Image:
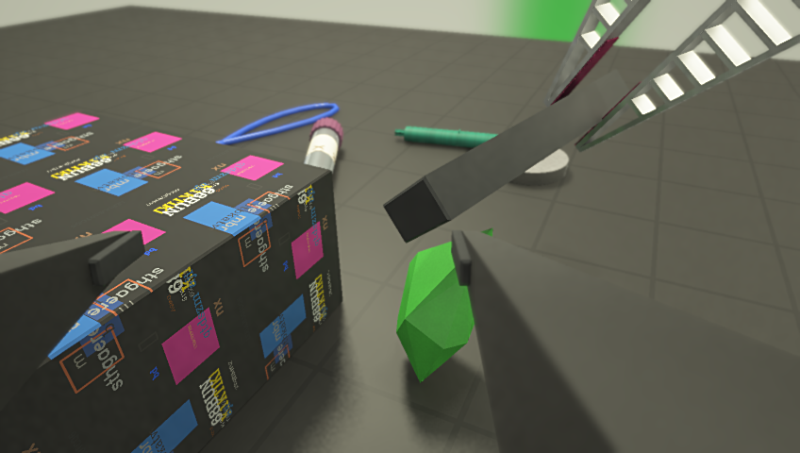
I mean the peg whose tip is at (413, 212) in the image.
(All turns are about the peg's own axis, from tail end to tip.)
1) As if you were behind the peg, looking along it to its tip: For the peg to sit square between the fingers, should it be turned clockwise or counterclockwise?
Clockwise
